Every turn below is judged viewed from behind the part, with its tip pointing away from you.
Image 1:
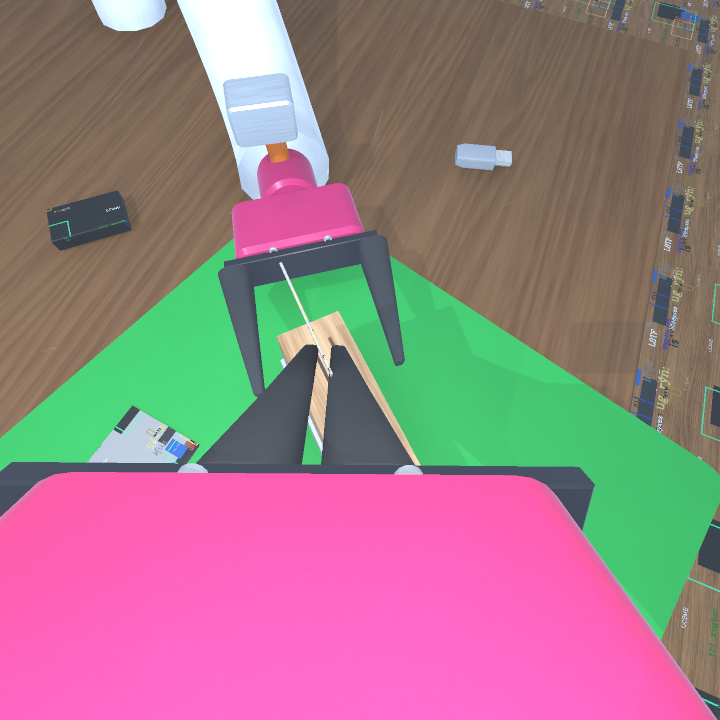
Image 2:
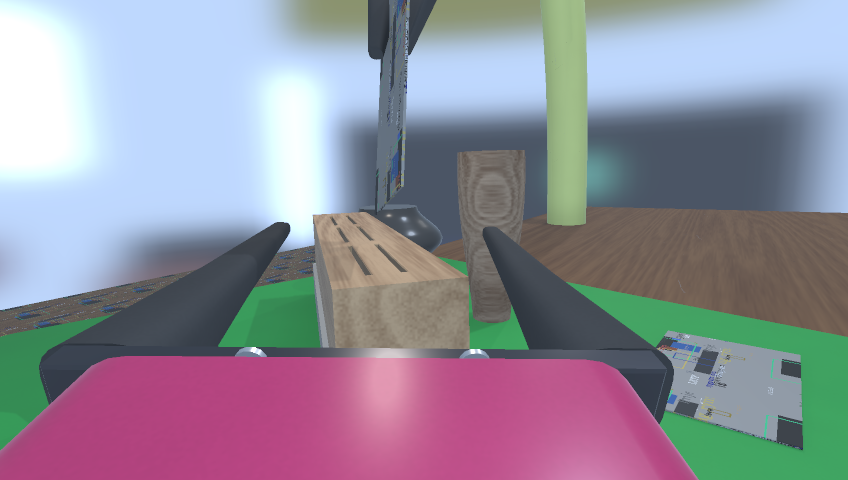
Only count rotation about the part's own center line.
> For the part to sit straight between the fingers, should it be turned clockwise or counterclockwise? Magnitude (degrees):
Clockwise, 26°
